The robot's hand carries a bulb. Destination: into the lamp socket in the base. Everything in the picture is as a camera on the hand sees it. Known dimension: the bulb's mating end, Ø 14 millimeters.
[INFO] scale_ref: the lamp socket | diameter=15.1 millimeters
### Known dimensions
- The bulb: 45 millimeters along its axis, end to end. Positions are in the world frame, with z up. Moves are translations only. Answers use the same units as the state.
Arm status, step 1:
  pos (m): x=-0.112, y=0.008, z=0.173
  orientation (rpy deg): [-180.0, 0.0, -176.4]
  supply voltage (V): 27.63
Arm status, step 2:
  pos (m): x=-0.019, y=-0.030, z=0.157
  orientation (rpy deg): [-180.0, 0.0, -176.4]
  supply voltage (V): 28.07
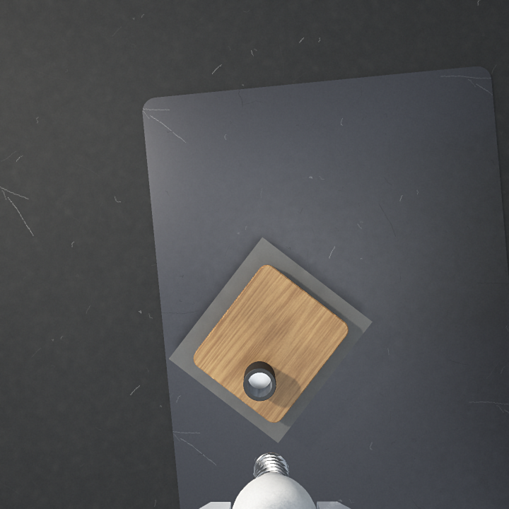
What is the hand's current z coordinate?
0.157

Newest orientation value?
[-180.0, 0.0, -176.4]

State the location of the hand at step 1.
x=-0.112, y=0.008, z=0.173
